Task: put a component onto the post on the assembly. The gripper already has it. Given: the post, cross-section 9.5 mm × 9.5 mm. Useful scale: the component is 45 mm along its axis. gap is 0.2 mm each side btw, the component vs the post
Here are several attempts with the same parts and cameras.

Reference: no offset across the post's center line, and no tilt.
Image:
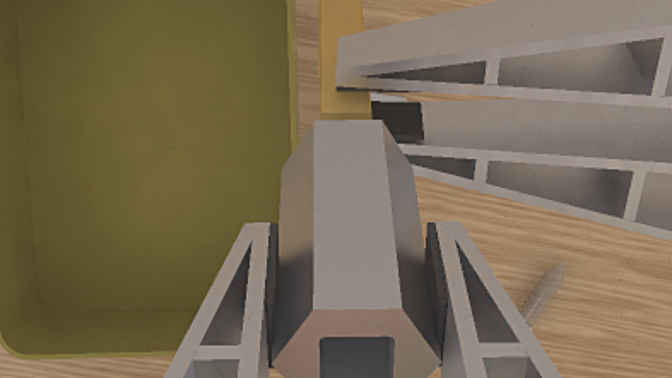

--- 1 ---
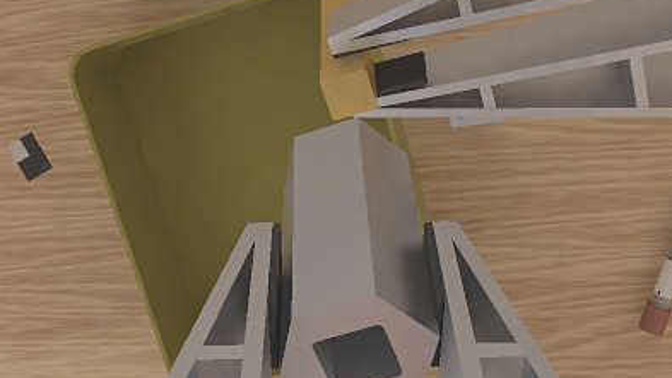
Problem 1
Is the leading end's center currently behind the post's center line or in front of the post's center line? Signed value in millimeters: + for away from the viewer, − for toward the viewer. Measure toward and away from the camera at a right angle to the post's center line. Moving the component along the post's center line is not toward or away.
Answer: 0
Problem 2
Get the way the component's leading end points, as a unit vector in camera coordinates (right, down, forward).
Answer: [-0.02, -0.53, 0.85]

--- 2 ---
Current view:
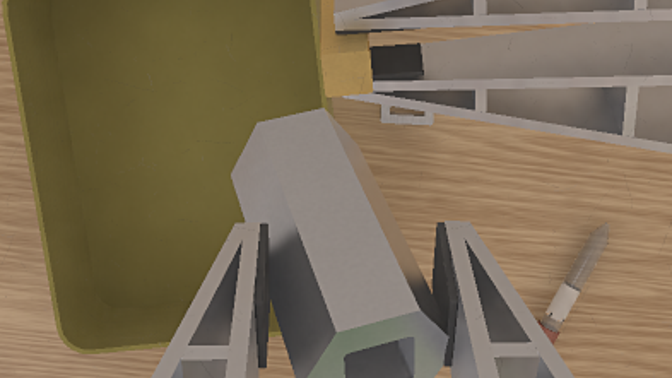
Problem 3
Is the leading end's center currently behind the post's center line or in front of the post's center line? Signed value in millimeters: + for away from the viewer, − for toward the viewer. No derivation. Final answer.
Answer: 2
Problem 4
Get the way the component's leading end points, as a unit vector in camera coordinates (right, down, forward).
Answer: [-0.28, -0.62, 0.74]

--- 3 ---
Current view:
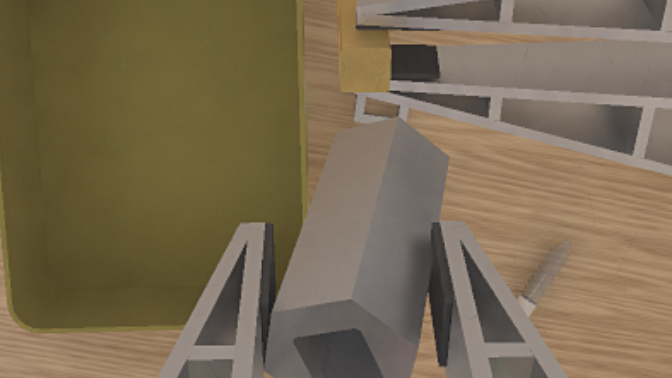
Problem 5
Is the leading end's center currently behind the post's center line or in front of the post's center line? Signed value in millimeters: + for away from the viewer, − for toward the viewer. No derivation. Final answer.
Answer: 7
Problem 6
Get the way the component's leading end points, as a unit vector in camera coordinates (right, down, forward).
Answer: [0.20, -0.54, 0.81]

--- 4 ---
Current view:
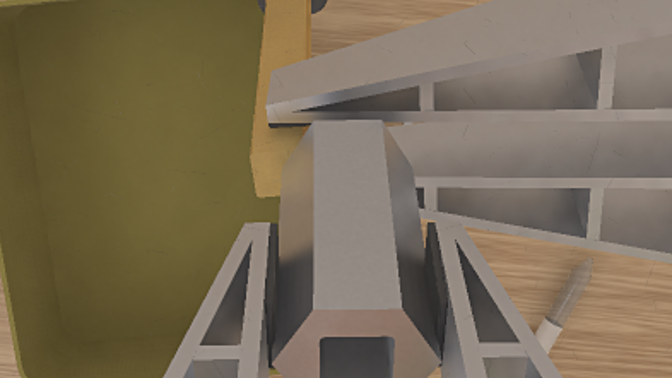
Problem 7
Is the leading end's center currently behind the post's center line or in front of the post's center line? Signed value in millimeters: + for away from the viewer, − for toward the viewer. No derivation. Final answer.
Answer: -2
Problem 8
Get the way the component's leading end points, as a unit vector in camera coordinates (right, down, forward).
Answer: [-0.01, -0.56, 0.83]

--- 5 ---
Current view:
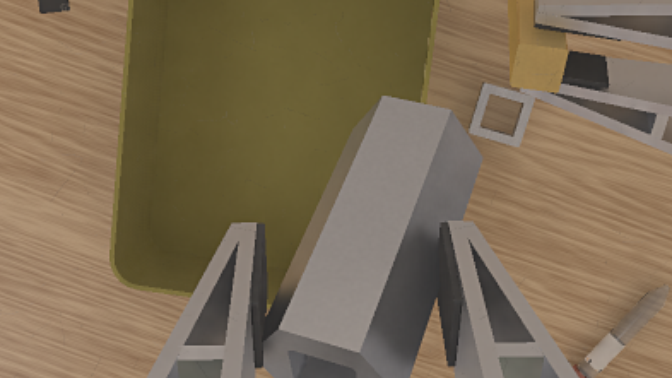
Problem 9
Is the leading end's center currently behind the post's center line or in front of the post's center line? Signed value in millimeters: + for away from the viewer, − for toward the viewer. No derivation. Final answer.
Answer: -2
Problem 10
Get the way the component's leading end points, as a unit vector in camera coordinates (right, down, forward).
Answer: [0.34, -0.72, 0.60]

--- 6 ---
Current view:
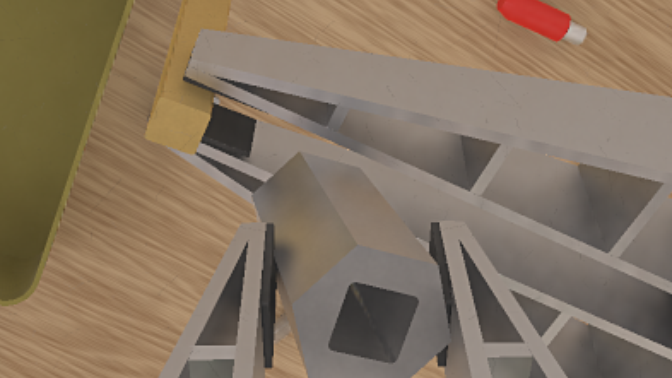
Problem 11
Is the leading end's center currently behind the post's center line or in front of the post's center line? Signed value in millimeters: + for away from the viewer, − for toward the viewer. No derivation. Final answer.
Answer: 9
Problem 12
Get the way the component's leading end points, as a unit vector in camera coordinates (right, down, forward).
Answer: [-0.19, -0.26, 0.95]

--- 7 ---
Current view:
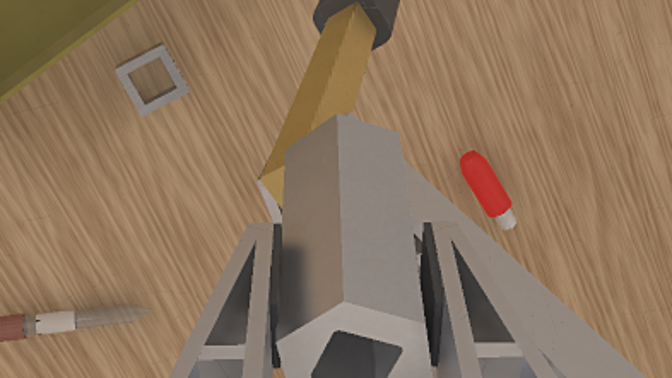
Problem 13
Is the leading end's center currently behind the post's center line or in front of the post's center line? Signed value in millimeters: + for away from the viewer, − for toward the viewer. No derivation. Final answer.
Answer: -9
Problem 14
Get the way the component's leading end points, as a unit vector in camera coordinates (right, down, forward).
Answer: [-0.01, -0.56, 0.83]
